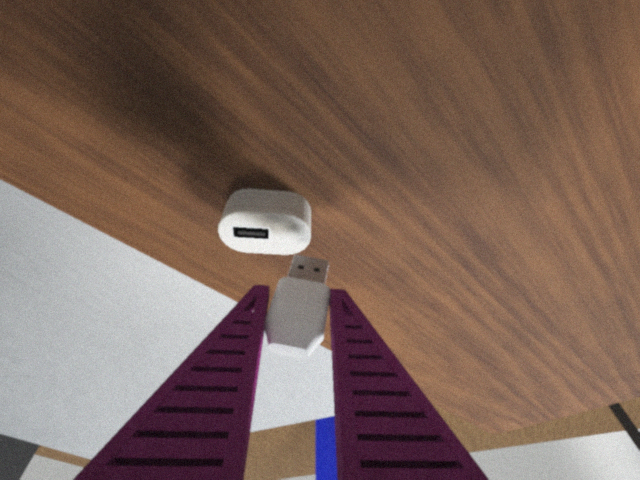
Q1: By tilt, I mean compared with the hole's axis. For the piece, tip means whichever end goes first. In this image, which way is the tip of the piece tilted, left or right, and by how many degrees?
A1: Right, 10 degrees

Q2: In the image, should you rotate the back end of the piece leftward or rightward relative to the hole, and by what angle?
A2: Rightward, 10°

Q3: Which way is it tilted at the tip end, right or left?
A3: right

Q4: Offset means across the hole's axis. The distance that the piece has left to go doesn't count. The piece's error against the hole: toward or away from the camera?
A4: Away

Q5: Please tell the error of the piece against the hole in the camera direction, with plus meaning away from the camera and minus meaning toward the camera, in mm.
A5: +2 mm

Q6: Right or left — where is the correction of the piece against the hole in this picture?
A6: Left

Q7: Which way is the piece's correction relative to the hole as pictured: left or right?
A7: Left
